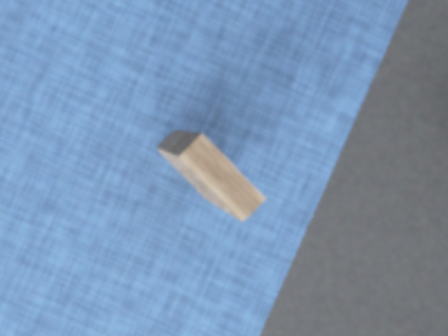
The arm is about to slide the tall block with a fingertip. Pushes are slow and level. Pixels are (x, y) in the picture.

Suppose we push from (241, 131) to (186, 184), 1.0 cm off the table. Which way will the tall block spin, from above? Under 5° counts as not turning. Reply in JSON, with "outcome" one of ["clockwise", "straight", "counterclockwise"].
{"outcome": "clockwise"}
